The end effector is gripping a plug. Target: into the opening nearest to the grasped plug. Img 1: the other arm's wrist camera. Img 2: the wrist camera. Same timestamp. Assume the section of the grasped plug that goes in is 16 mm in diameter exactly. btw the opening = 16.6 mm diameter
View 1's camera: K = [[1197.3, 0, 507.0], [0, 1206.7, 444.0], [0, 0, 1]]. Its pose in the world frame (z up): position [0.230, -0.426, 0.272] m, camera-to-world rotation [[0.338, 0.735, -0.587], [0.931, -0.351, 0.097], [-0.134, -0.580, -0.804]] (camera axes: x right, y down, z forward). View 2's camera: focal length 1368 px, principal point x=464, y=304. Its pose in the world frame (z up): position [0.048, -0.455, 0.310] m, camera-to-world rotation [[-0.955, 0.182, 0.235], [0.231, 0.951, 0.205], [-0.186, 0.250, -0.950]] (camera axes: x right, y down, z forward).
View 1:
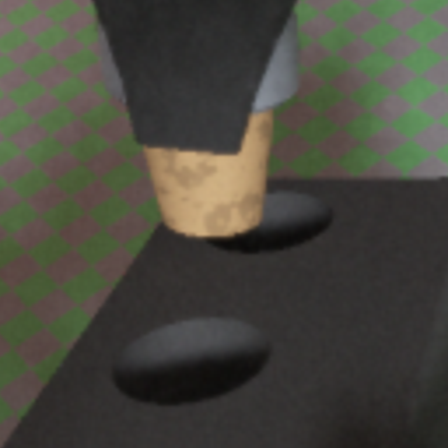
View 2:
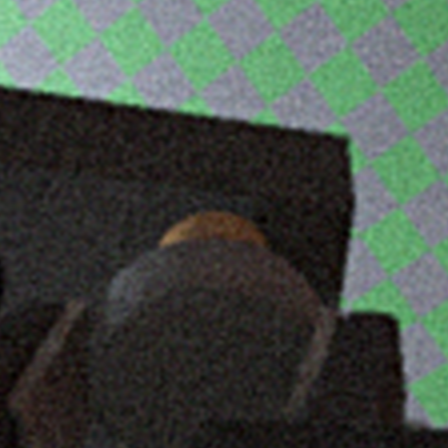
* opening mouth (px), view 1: x=267, y=221
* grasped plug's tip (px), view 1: x=212, y=215
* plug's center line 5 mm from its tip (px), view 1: x=209, y=177
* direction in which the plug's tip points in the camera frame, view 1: [-0.07, 0.82, 0.56]
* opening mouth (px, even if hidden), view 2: x=221, y=316
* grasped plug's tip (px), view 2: x=215, y=264
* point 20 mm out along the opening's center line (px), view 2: x=208, y=390
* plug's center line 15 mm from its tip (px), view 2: x=212, y=331
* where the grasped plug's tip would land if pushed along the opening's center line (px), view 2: x=216, y=259
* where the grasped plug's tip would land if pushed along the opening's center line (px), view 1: x=214, y=226

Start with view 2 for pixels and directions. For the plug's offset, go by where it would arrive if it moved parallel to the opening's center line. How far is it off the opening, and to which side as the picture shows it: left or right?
1.7 mm to the left

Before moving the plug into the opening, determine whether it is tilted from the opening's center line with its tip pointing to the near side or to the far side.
near side

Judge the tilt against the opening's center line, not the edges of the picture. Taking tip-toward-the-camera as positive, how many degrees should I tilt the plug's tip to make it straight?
-7 degrees

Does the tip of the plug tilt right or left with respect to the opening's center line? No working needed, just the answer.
left

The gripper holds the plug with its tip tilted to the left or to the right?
The tip is tilted to the left.

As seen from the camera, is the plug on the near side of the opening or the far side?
near

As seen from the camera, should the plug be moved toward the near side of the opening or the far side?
far

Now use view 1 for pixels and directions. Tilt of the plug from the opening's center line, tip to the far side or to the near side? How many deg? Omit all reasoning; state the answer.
1 deg to the near side
